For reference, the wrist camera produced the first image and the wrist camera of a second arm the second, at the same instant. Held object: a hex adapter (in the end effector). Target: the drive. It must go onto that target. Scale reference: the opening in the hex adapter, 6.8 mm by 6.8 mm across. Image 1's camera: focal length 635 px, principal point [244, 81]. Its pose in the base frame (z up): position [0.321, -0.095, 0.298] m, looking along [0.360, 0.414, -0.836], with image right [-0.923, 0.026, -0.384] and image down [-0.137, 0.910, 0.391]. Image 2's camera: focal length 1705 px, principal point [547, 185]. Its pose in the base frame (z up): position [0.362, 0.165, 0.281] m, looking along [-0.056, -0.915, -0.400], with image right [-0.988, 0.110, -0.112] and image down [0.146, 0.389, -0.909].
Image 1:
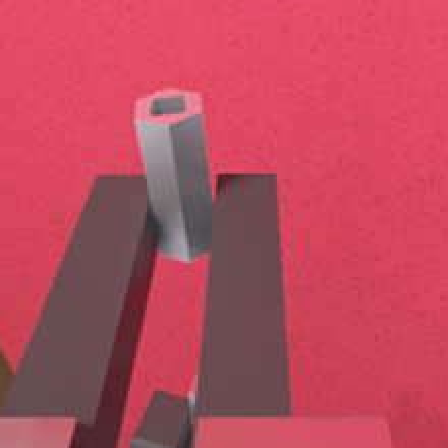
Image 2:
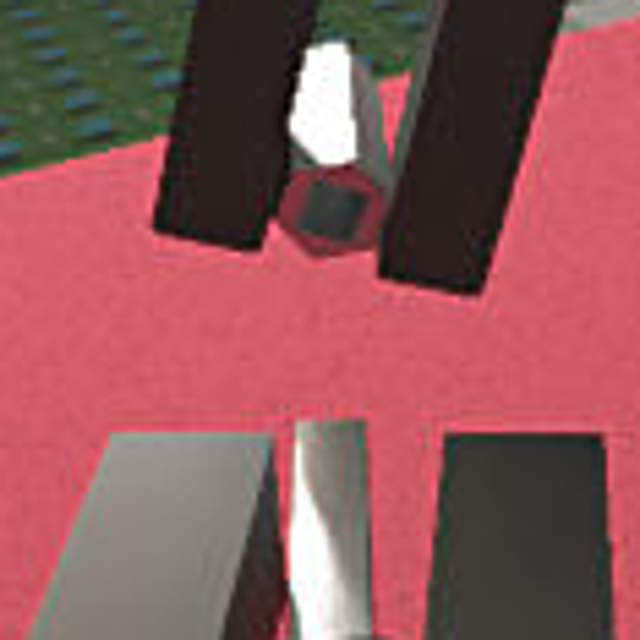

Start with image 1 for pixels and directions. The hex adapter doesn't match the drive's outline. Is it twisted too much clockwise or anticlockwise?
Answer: anticlockwise

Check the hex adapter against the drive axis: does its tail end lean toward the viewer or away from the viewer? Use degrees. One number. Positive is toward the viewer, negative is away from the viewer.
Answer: 2

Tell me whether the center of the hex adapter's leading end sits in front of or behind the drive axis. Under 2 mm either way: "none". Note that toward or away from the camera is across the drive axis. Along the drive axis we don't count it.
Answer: none

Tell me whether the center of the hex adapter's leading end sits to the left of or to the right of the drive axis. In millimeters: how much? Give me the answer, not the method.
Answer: 1 mm left
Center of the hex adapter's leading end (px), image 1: [188, 240]
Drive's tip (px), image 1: [204, 385]
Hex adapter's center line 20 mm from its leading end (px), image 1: [176, 162]
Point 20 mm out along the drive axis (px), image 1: [199, 325]
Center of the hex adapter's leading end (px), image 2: [332, 211]
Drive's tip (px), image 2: [332, 450]
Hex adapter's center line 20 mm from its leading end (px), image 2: [328, 134]
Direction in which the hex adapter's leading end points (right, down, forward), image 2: [0.14, 0.46, -0.88]
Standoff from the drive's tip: 46 mm
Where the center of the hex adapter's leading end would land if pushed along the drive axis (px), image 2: [332, 436]
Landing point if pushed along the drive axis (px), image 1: [203, 390]
